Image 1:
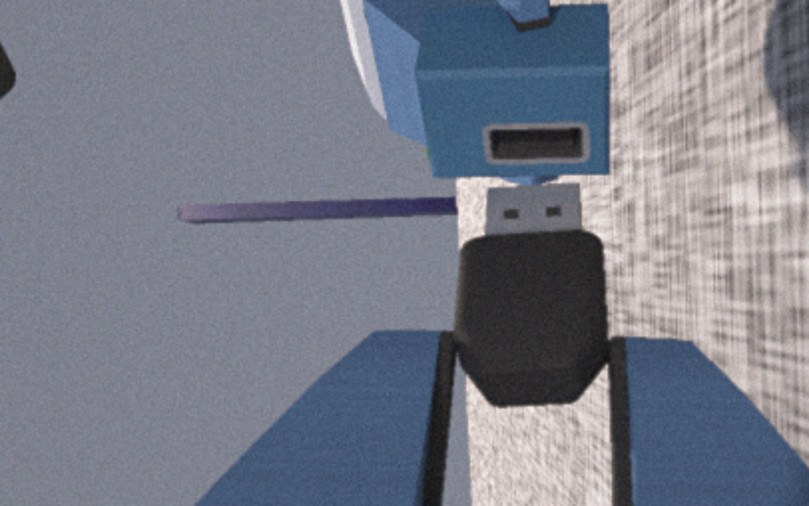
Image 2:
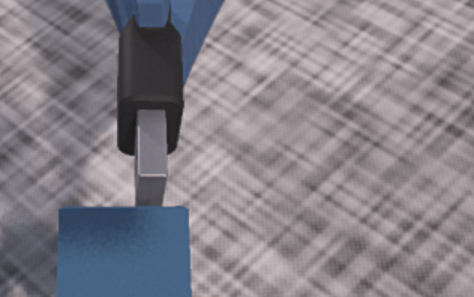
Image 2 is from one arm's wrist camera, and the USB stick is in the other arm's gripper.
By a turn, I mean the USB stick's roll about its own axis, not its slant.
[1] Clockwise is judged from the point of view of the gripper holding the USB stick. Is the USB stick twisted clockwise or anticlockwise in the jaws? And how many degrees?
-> anticlockwise, 7 degrees
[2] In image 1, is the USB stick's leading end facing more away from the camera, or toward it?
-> away
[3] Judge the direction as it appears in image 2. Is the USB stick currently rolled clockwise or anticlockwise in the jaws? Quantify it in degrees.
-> clockwise, 7 degrees
